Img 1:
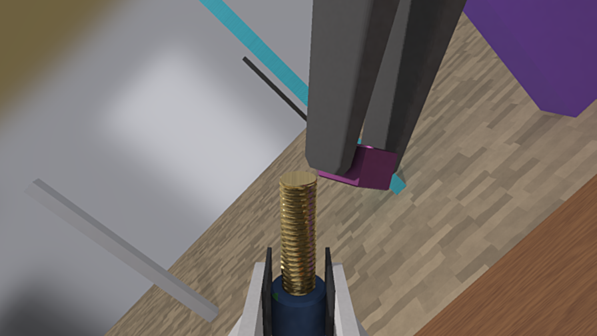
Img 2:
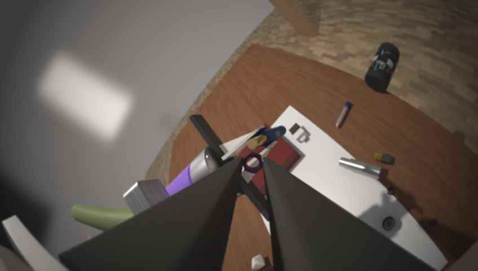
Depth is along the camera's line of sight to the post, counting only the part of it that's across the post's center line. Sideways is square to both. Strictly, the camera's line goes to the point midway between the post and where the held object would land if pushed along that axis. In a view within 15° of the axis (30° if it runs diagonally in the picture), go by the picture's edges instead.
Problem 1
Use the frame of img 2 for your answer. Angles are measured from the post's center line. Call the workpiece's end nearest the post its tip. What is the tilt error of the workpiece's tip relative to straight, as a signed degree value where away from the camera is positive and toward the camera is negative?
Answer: +16°
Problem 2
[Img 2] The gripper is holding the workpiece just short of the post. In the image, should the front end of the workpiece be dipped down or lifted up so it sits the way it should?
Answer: down
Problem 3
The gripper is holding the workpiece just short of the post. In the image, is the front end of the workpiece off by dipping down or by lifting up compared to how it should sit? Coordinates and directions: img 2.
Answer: up
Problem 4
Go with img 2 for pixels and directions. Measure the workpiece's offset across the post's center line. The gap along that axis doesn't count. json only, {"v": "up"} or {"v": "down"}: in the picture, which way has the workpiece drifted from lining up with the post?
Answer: {"v": "down"}
